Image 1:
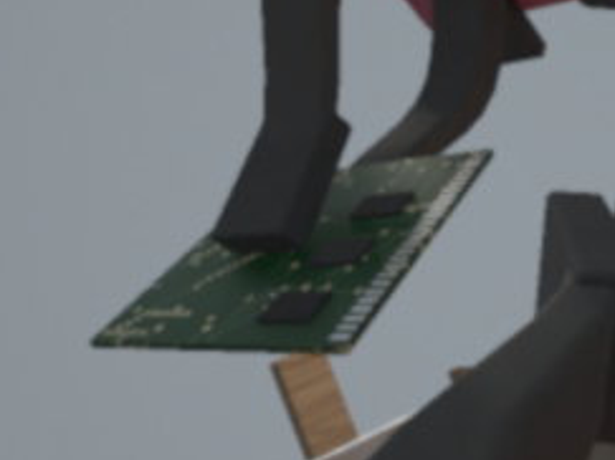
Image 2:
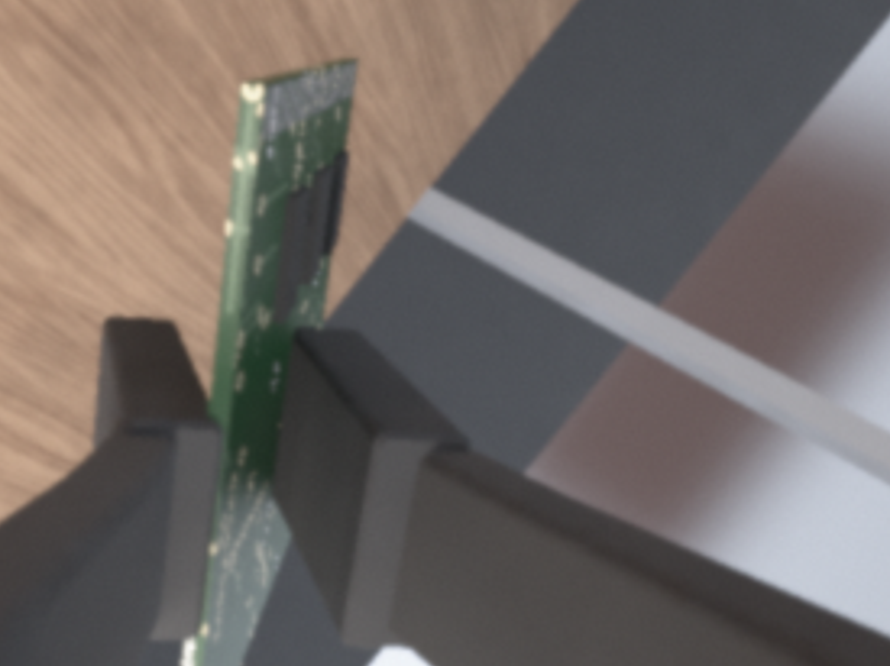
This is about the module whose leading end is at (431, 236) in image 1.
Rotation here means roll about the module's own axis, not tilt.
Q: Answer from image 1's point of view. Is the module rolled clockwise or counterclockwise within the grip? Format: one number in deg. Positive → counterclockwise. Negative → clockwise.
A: -24
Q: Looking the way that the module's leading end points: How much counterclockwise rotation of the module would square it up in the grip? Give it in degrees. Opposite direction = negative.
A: -24
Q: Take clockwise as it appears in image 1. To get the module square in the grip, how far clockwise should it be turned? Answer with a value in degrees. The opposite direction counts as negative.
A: -24
